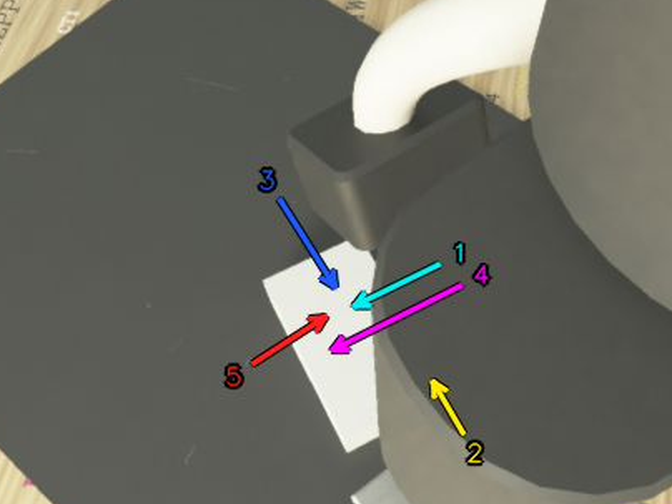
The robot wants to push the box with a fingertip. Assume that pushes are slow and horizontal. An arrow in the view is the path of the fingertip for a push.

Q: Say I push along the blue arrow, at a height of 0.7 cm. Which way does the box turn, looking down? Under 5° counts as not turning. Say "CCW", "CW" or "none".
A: none
